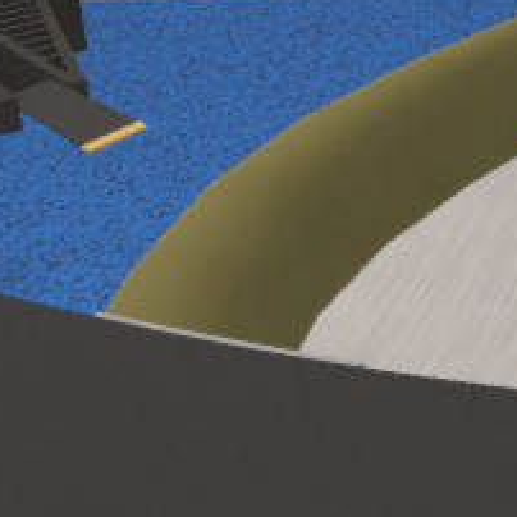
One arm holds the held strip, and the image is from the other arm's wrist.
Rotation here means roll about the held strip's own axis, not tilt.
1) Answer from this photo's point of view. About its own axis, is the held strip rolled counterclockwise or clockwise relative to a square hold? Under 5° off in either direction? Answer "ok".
counterclockwise
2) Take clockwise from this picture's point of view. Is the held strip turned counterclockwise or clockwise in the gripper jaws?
counterclockwise
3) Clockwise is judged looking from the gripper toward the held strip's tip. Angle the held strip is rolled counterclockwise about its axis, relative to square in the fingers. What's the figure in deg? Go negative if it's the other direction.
-8
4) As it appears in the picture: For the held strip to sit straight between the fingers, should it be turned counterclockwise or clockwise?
clockwise
